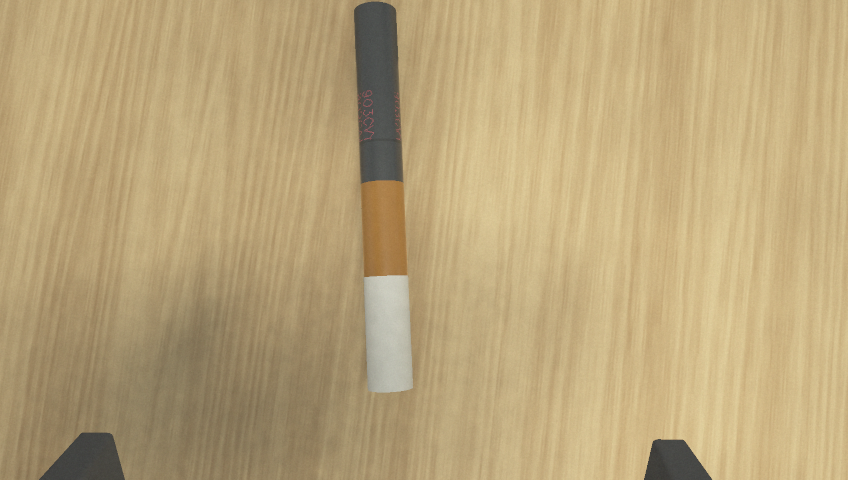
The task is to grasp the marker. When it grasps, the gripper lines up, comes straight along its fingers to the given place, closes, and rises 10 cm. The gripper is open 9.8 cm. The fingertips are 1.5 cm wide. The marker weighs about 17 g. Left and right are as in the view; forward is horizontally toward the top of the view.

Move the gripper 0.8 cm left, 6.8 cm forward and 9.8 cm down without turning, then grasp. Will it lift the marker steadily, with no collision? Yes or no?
Yes

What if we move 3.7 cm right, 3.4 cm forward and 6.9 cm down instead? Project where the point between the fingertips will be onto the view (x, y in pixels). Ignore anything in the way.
(518, 287)

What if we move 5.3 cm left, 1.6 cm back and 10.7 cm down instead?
(258, 424)

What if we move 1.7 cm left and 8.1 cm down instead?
(346, 393)
